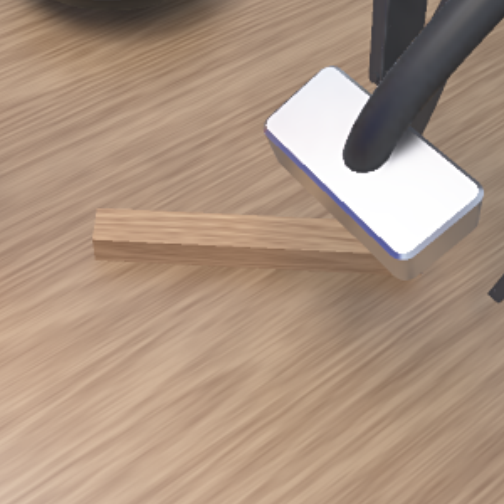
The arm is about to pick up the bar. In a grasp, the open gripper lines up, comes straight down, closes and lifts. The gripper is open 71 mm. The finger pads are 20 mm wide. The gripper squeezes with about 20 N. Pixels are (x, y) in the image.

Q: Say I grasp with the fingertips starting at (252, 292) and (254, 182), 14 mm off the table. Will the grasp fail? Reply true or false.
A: false
